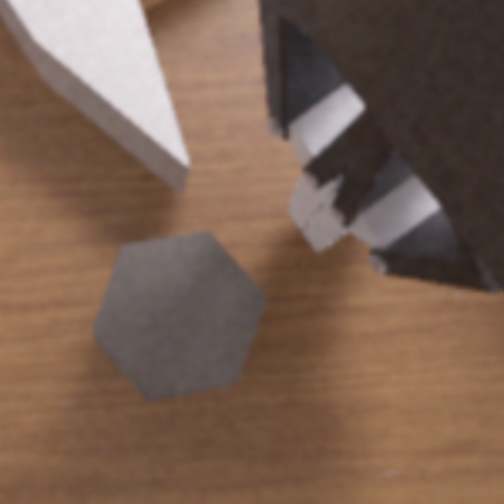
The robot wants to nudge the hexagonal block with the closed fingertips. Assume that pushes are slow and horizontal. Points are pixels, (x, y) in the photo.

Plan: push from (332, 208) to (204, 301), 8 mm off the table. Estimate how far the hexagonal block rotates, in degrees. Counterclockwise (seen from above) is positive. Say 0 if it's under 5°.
0
